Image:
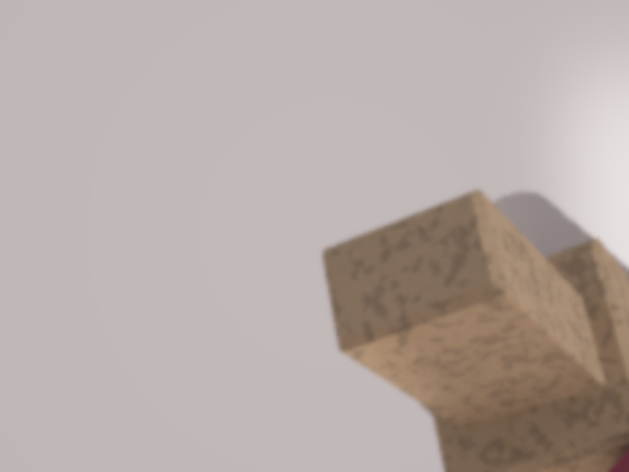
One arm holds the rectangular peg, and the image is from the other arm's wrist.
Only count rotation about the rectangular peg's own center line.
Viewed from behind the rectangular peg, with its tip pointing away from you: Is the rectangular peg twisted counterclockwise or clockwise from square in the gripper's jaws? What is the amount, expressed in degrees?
counterclockwise, 30°
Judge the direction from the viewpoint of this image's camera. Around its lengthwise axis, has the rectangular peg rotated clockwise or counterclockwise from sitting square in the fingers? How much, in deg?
clockwise, 30°
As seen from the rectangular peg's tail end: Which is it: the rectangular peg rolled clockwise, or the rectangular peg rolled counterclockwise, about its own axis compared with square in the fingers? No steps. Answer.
counterclockwise
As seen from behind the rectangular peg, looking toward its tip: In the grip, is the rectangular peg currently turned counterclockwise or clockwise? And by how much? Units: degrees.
counterclockwise, 30°
